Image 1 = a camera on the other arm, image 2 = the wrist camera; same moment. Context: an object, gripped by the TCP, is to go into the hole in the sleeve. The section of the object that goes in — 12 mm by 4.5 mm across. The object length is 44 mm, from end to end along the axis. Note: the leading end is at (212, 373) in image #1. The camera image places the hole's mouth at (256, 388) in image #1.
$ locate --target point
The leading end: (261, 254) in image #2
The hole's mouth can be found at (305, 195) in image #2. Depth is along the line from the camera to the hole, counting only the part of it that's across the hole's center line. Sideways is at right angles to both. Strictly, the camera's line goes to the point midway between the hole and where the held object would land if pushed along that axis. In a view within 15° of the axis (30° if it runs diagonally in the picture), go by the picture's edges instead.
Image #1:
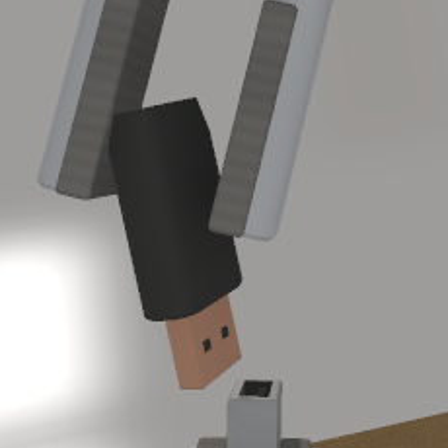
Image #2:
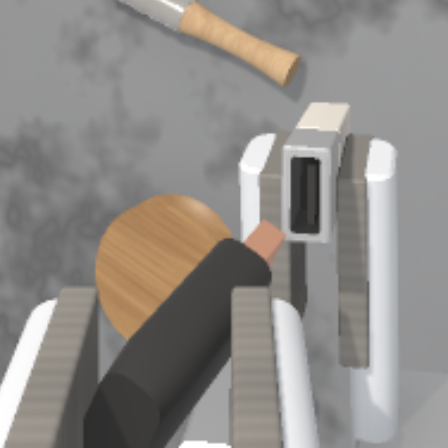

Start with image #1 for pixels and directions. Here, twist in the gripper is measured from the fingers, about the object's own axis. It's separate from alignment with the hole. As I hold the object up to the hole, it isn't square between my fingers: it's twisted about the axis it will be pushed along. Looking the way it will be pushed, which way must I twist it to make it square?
Counterclockwise

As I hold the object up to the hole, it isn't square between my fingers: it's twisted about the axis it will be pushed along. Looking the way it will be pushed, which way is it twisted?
Clockwise

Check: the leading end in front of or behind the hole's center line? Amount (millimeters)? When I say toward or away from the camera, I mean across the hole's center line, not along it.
8 mm in front

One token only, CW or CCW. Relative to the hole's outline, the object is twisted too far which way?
CW

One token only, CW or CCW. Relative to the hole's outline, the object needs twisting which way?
CCW

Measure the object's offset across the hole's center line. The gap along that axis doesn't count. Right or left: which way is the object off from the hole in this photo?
It's off to the left.

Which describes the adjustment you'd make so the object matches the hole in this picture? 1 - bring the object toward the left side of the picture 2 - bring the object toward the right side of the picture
2

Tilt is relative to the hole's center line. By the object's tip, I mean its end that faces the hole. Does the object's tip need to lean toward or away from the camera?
It needs to lean toward the camera.
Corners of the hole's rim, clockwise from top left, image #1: (244, 380), (273, 380), (268, 397), (237, 396)
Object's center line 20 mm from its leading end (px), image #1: (185, 252)
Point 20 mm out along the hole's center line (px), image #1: (259, 268)
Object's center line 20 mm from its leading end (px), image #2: (205, 322)
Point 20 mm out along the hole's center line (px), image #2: (286, 237)
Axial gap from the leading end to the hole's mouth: 4 mm
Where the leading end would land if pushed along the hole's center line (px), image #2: (265, 245)
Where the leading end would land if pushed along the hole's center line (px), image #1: (211, 399)

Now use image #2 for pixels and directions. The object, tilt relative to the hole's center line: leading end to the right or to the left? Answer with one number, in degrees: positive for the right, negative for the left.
8

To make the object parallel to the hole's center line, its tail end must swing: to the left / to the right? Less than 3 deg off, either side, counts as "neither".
Right
